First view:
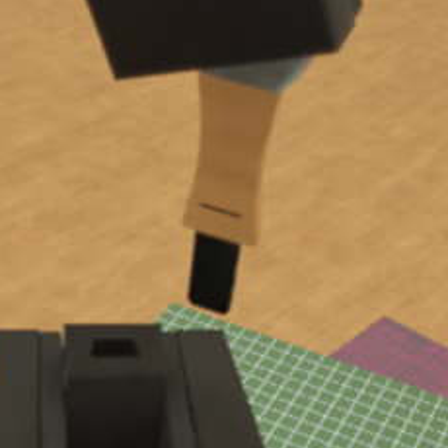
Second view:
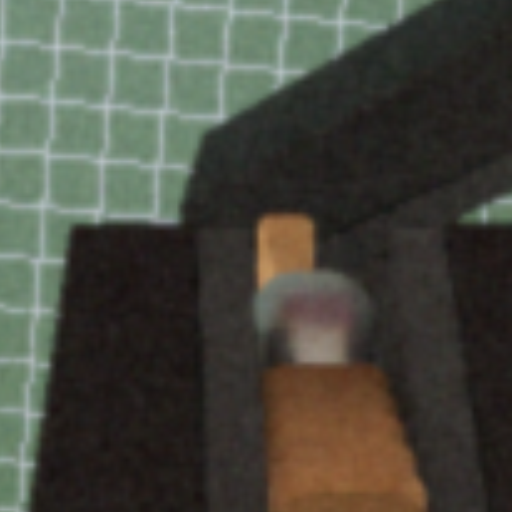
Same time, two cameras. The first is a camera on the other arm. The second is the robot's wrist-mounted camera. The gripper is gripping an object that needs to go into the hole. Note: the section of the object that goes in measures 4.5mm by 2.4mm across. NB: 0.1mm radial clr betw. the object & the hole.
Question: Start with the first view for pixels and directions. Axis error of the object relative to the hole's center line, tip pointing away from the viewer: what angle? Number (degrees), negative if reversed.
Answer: 0

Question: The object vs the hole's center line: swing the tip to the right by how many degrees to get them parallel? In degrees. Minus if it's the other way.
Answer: 0

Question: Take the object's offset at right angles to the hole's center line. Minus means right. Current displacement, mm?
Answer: -9 mm

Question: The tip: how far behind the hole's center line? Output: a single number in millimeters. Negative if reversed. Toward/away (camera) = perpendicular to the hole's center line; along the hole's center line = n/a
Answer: 5

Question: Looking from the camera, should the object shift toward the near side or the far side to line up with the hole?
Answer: Near side

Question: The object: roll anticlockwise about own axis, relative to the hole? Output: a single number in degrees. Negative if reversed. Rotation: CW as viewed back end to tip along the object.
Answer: -28

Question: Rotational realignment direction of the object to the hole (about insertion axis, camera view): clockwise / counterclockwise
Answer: counterclockwise

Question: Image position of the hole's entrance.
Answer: (114, 346)

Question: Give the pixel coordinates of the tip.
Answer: (210, 304)

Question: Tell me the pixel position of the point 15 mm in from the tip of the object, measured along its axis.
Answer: (228, 177)

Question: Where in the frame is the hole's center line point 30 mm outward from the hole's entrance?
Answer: (133, 64)

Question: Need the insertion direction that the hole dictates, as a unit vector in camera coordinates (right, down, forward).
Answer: [-0.06, 0.72, 0.69]

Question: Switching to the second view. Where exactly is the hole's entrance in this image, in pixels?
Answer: (415, 356)

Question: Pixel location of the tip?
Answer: (276, 247)

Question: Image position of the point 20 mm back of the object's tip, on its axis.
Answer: (297, 346)

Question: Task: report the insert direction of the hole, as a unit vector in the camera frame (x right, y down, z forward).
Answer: [-0.09, -0.25, 0.96]

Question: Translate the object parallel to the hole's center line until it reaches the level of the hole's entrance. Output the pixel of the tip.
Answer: (274, 238)

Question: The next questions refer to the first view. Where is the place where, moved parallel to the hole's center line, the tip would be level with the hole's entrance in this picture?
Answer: (208, 320)
